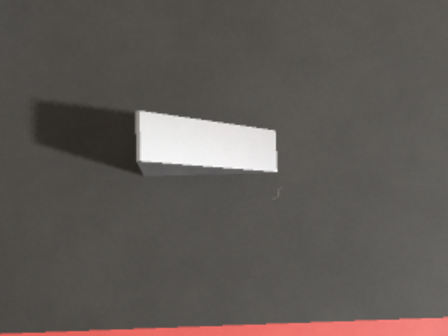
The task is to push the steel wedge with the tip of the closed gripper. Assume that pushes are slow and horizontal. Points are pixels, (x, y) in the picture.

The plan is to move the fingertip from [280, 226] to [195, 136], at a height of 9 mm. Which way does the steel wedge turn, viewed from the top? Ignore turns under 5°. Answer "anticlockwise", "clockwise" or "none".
anticlockwise
